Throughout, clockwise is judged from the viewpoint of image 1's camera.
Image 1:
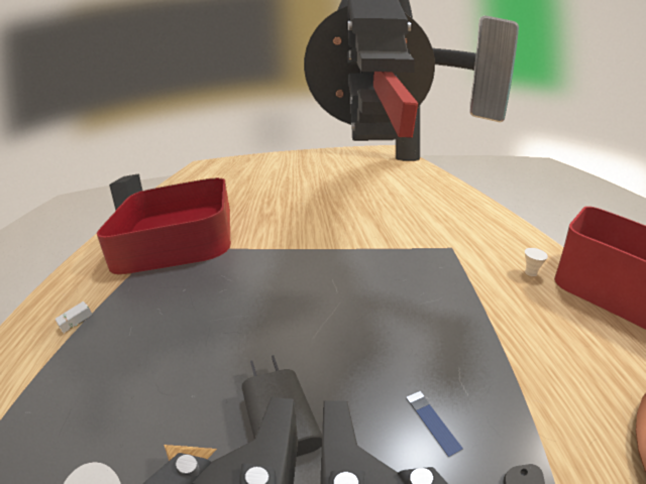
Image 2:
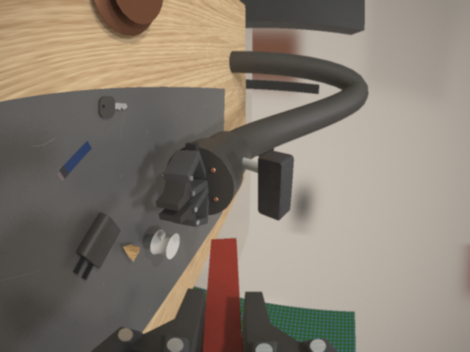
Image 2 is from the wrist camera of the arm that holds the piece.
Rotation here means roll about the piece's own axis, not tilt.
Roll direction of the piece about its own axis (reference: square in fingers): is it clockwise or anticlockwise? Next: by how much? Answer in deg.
4° clockwise

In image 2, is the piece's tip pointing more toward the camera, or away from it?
Away
